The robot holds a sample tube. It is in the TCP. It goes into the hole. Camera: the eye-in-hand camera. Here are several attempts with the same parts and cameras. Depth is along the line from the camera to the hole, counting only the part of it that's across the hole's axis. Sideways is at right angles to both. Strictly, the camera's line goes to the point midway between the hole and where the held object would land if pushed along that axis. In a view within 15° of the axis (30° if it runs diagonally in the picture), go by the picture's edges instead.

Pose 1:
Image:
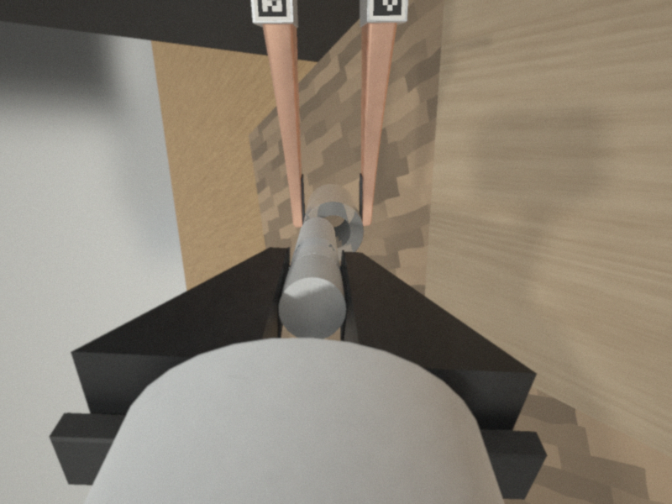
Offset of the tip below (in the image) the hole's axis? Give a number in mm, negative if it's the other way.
-1.1

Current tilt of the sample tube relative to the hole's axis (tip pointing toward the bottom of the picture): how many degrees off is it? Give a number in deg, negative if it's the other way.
4

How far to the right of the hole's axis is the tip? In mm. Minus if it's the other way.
-7.7

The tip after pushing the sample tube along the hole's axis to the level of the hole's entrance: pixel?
(317, 230)

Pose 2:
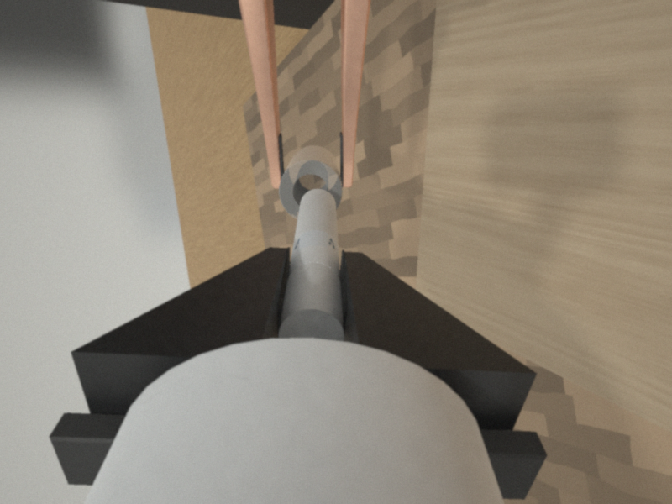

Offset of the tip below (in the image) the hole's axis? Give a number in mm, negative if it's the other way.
4.8

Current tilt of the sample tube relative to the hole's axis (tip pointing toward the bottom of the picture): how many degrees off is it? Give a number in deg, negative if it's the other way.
-5

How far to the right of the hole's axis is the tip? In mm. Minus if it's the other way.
3.5

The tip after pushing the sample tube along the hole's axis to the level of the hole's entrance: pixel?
(318, 201)

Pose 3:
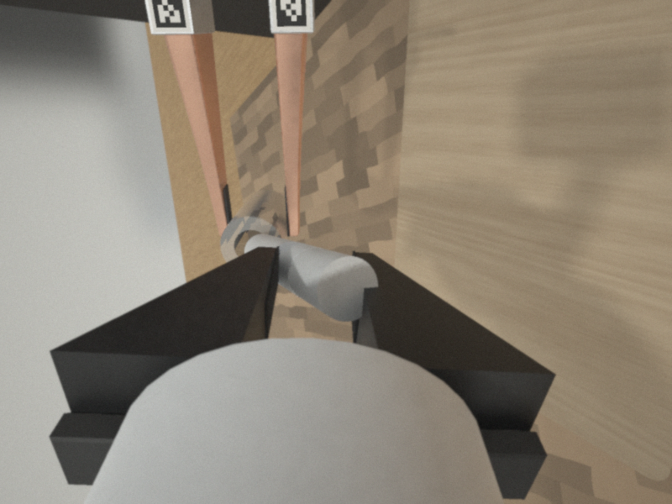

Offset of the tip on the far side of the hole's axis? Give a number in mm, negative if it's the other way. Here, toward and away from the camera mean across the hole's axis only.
-3.0

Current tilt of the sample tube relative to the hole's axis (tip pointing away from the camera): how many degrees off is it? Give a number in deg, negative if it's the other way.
21

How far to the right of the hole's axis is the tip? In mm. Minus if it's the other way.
5.2

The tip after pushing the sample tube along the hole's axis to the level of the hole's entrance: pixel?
(264, 245)

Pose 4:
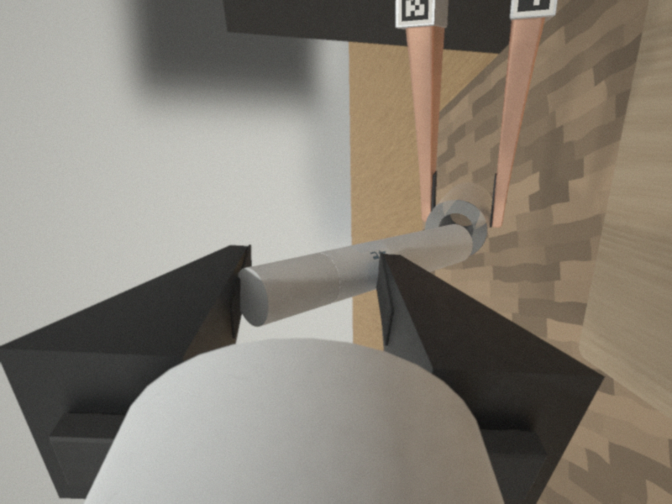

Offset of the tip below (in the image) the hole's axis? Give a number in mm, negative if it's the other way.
-2.0

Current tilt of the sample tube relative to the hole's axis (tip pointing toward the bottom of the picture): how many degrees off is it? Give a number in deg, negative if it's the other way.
3

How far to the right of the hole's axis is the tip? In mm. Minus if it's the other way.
3.8

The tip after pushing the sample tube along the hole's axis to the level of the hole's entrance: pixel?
(463, 226)

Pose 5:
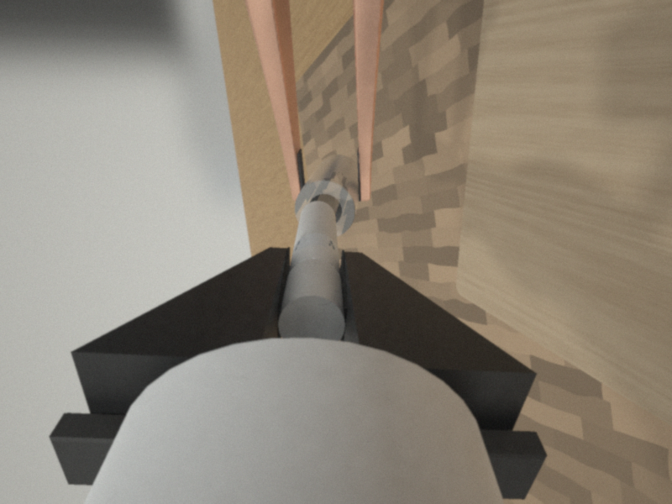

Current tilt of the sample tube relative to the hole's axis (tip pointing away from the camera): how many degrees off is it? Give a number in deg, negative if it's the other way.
7

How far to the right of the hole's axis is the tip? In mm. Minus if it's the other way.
-1.7

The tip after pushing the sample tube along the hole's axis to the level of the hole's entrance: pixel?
(321, 210)

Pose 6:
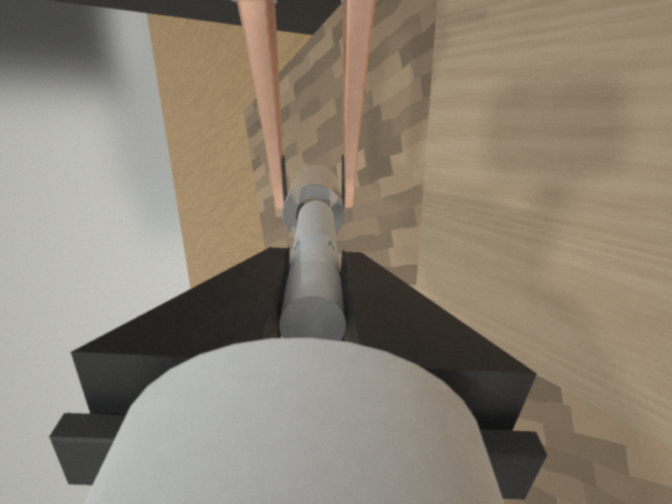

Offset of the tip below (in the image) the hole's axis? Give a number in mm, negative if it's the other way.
-1.1

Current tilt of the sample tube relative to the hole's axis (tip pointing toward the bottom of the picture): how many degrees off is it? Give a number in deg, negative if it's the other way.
0

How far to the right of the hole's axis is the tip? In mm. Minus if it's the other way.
1.6

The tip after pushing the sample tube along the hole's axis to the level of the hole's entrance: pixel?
(316, 213)

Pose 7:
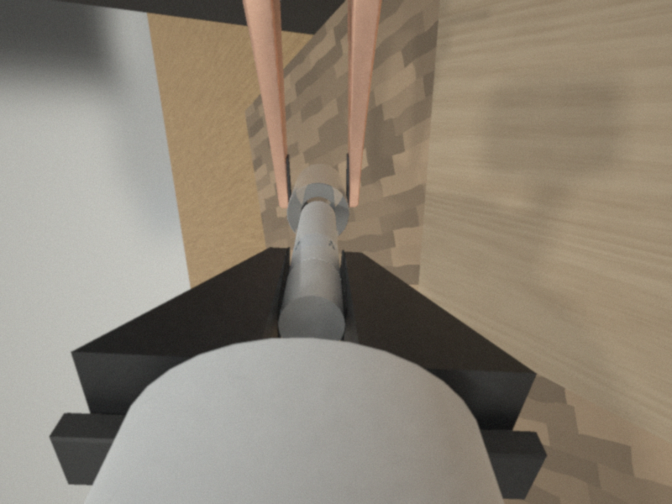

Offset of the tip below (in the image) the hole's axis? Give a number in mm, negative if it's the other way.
0.0

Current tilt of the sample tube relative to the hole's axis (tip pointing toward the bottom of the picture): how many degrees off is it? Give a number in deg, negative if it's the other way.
0

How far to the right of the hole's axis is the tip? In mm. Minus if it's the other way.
0.0

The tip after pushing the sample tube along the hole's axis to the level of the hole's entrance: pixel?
(318, 214)
